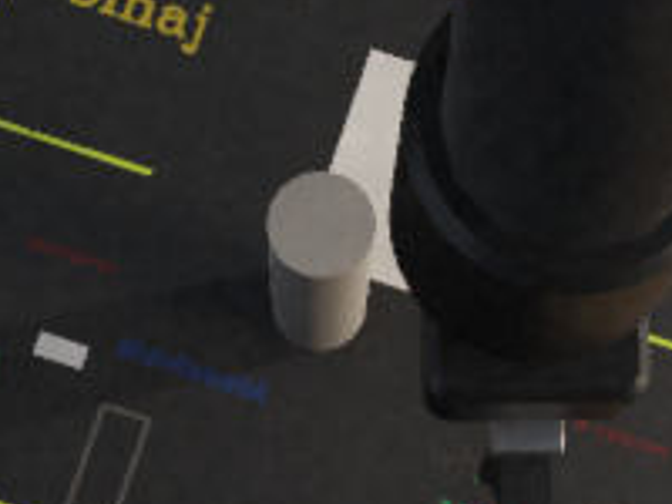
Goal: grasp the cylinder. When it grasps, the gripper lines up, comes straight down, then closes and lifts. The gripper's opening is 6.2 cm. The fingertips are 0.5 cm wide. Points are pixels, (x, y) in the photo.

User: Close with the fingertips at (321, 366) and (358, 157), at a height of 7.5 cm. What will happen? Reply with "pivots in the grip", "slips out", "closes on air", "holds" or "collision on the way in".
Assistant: holds
